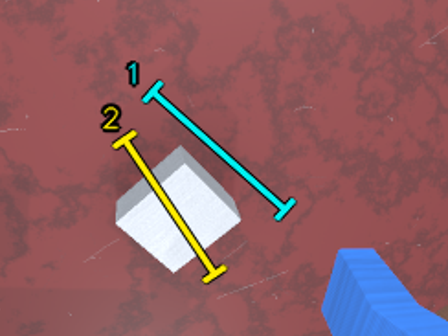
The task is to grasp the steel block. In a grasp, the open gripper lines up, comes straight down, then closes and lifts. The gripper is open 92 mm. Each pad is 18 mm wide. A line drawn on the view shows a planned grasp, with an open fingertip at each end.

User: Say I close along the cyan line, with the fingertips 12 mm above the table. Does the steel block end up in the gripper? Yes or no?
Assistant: No
